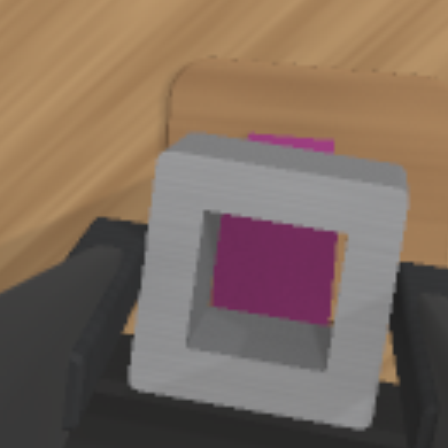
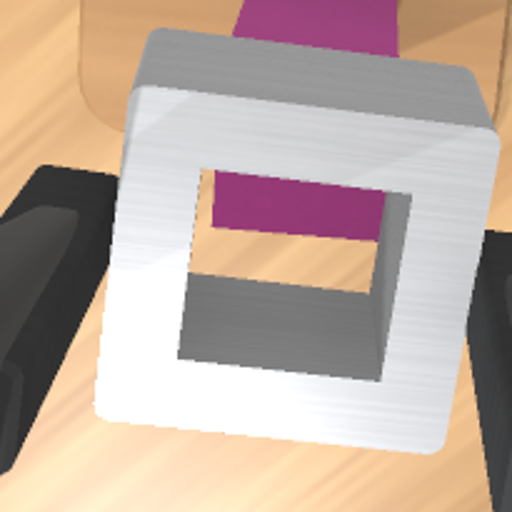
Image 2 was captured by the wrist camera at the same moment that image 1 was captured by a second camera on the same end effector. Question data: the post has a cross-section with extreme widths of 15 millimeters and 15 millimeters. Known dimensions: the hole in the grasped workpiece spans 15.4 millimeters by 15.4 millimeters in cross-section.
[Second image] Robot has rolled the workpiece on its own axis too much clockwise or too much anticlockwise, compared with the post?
clockwise
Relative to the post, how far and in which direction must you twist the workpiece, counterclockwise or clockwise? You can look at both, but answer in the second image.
Twist it 4° counterclockwise.
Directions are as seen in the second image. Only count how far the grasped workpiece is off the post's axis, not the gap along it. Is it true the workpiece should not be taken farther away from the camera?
Yes
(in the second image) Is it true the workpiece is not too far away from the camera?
No
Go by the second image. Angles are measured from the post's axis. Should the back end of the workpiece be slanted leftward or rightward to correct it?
It should be slanted leftward.
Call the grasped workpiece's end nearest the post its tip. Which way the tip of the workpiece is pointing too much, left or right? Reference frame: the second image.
It points too much to the left.
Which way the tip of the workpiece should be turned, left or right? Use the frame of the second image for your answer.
It should be turned to the right.
